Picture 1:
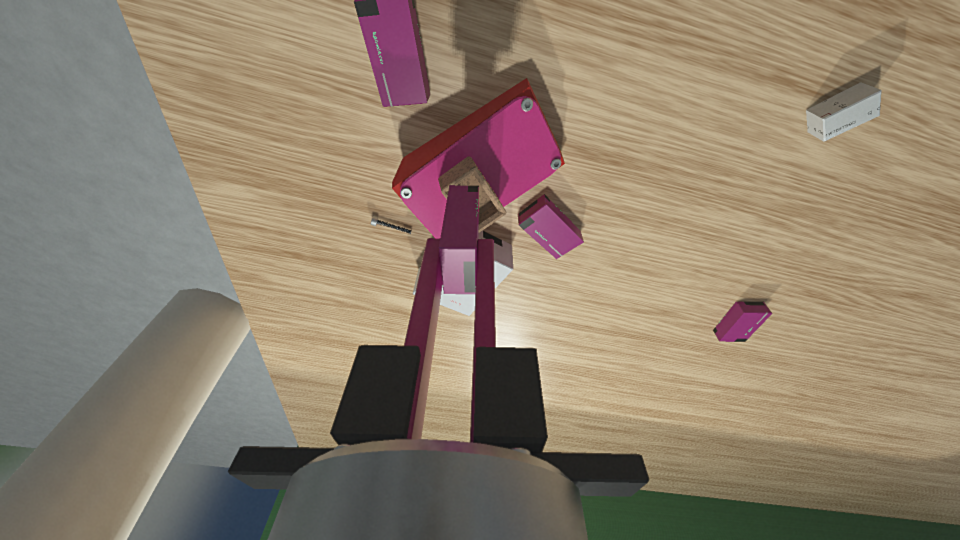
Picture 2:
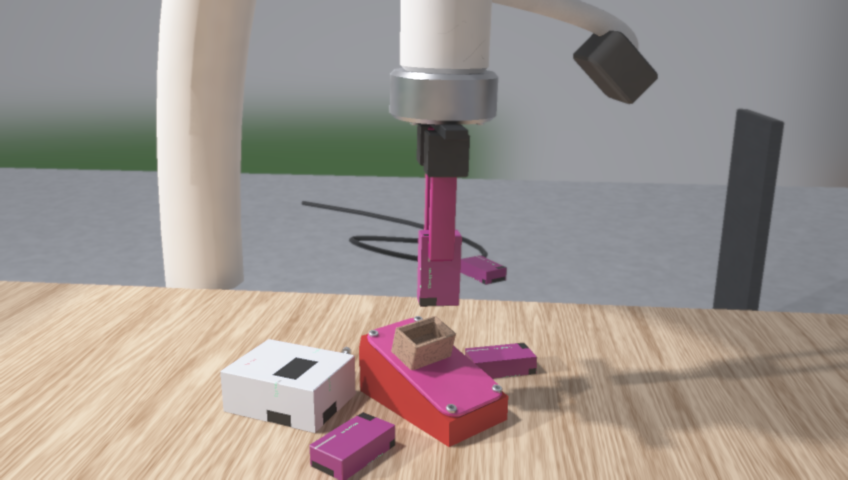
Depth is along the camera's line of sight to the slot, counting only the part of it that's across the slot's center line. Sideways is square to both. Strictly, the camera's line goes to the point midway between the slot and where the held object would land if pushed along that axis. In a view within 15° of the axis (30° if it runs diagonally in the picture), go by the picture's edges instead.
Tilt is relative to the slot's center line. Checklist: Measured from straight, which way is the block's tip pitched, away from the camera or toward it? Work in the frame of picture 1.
The tip is pitched 3° toward the camera.
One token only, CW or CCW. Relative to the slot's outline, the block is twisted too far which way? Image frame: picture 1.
CW
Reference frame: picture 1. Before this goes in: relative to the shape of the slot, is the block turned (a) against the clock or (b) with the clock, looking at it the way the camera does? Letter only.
b
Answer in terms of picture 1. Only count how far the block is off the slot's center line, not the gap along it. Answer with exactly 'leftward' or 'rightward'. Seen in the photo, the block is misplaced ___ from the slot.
leftward
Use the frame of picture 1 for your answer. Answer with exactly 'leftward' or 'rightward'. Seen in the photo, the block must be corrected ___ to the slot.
rightward
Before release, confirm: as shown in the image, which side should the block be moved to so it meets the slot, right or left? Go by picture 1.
Right
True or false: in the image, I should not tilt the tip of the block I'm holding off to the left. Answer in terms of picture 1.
False
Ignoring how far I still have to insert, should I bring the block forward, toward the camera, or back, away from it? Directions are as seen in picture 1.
I should bring it back.
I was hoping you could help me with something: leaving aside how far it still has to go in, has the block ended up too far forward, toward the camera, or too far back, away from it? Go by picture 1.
forward
